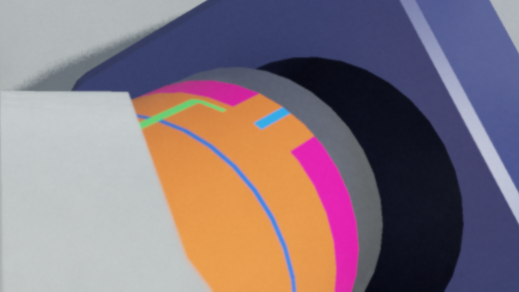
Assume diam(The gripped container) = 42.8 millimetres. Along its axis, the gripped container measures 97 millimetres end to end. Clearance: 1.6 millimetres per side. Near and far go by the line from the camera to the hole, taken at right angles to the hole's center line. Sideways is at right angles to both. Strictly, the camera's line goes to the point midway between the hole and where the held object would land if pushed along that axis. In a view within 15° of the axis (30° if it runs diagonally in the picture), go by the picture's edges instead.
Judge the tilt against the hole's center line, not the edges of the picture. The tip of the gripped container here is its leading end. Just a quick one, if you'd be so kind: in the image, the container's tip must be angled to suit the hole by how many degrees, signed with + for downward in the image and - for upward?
+4°

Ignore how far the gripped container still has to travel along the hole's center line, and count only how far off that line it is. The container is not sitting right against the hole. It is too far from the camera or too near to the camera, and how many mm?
Too far from the camera, by 6.0 mm.

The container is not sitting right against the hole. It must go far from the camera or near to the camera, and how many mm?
Near to the camera, by 6.0 mm.

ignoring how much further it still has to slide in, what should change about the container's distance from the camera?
make it closer

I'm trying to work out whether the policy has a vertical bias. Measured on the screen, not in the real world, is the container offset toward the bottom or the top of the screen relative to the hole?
Top

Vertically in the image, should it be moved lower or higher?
Lower

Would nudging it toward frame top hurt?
Yes
